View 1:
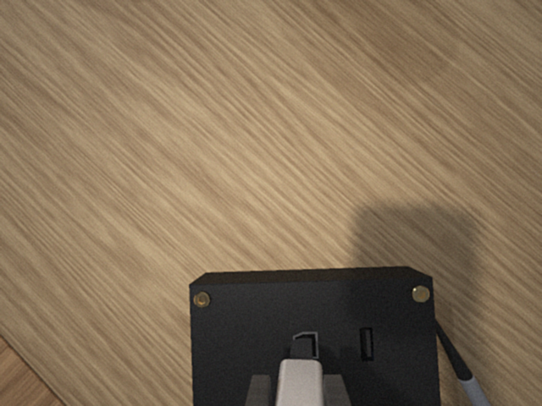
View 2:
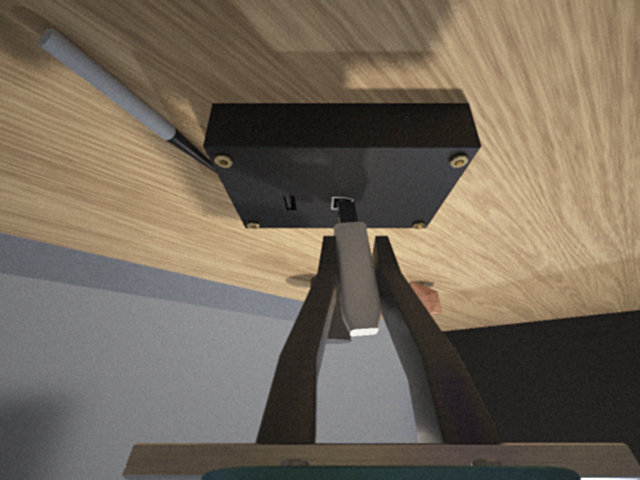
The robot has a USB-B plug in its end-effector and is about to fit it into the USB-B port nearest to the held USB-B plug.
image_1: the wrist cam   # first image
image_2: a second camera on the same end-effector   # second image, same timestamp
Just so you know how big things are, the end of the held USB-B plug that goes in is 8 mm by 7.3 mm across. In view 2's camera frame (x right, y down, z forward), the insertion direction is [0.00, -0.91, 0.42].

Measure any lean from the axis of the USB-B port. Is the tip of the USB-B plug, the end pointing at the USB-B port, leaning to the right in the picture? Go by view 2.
No
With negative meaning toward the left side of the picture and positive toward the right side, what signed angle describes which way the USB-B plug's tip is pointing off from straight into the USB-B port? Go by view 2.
-4.9°
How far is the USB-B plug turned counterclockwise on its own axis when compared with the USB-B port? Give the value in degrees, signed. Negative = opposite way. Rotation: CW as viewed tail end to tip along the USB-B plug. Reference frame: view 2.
0.0
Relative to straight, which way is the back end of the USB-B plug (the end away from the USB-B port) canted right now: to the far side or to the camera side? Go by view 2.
Camera side
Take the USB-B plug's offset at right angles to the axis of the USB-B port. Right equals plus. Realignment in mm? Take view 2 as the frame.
-1.5 mm
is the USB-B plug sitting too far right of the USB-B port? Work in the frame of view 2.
yes
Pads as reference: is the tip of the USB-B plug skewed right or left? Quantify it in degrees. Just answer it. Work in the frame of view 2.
4.2° left
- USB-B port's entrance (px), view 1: (305, 345)
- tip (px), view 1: (301, 348)
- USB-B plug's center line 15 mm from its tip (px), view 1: (301, 380)
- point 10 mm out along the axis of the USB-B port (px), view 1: (307, 361)
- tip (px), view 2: (345, 206)
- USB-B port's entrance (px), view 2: (342, 203)
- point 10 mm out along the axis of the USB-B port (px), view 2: (342, 223)
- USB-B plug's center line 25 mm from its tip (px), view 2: (353, 257)
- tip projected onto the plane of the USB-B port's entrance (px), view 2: (345, 203)
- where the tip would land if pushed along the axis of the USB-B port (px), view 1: (301, 345)
